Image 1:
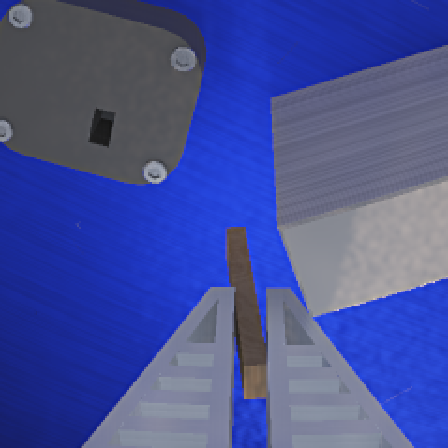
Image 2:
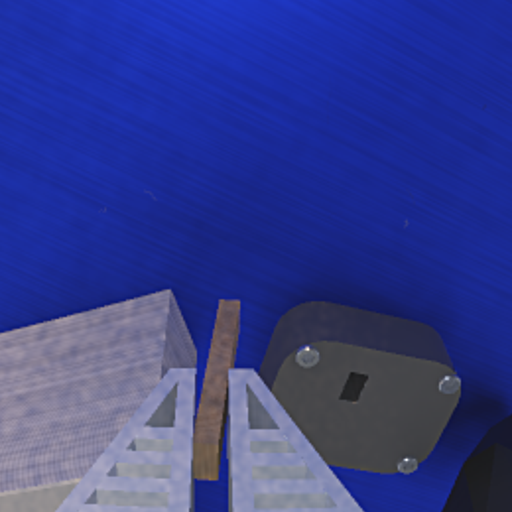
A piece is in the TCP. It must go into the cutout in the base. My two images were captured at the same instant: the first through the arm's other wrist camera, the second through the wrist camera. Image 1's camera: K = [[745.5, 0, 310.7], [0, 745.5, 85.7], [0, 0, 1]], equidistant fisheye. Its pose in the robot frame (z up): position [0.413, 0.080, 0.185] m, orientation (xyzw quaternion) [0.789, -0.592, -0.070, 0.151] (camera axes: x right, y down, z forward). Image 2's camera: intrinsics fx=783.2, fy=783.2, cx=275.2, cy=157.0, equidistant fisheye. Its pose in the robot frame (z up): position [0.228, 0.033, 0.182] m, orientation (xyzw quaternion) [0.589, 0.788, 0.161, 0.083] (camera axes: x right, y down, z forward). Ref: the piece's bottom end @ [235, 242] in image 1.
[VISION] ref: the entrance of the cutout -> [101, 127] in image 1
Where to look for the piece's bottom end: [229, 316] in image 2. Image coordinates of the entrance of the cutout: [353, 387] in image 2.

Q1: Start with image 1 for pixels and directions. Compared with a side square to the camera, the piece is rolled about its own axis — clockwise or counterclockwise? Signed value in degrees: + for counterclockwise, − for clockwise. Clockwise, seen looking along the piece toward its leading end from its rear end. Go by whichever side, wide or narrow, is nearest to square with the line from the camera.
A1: -7

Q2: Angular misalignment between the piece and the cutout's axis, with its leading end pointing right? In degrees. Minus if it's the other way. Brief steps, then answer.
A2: Leading end at [235, 242]
50 mm back along its center line: [255, 378]
If it were straight, that would be at [230, 376]
The difference has a component of 25.1 px right
At about 5.27 px/mm, that's 25.1 / 5.27 = 4.8 mm
Its rear end leans asin(4.8 / 50) = 6° that way, so its leading end points left
Final answer: -6

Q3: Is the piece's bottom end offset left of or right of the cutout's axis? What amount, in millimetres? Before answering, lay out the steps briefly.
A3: Leading end at [235, 242], cutout at [101, 127]
Gap along the axis ≈ 7.2 mm
Pushed straight in, it lands at [236, 227]
Its miss has a component of 154.8 px right
Scale that way ≈ 4.05 px/mm
Offset = 154.8 / 4.05 = 38.2 mm
Final answer: right, 38.2 mm

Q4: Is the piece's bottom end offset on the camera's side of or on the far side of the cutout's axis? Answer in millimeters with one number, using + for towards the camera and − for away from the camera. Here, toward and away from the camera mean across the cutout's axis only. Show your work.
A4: Image 1: leading end at [235, 242], cutout at [101, 127]
Image 2: leading end at [229, 316], cutout at [353, 387]
Let g be the gap along the axis, d the offset away from image 1's camera, and s the offset to the right in image 1
s ≈ 38.3 mm
In image 1 it looks 10.1 mm out along the axis: 0.42 g + 0.88 d - 0.23 s = 10.1
In image 2 it looks -22.6 mm out along the axis: 0.62 g - 0.68 d - 0.39 s = -22.6
Solving: g = 7.4 mm, d = 18.0 mm
Final answer: -18.0

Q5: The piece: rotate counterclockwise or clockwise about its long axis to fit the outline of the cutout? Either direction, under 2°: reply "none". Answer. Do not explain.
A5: clockwise
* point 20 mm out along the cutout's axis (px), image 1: [84, 162]
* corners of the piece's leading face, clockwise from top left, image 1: [226, 227], [245, 226], [244, 257], [226, 257]
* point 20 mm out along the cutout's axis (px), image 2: [365, 437]
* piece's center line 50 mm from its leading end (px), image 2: [205, 458]
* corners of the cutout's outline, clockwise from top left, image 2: [350, 372], [368, 375], [356, 402], [339, 399]
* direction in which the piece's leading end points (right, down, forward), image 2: [0.04, -0.33, 0.94]
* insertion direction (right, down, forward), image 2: [-0.06, -0.35, 0.93]
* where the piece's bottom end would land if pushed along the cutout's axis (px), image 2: [229, 300]

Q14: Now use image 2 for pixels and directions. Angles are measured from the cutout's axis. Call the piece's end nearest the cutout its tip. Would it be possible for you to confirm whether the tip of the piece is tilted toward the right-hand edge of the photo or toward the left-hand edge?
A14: It is tilted toward the right-hand edge.
